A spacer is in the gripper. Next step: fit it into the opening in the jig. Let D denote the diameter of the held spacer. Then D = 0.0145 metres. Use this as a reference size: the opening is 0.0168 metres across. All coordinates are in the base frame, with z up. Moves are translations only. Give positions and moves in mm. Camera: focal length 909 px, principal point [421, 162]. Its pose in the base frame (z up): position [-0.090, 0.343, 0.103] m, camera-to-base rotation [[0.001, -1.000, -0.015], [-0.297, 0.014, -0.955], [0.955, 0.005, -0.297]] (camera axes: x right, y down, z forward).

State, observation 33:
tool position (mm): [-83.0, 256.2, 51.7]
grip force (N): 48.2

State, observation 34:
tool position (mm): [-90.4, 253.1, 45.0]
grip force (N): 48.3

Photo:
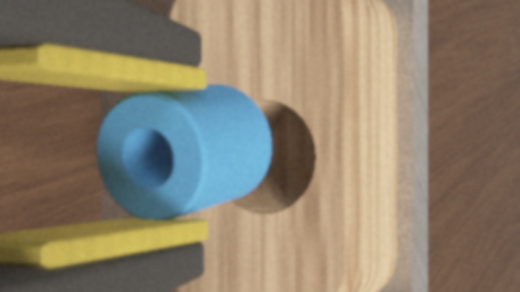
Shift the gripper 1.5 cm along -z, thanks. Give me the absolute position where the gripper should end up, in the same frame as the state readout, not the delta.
[-90.4, 253.1, 30.0]
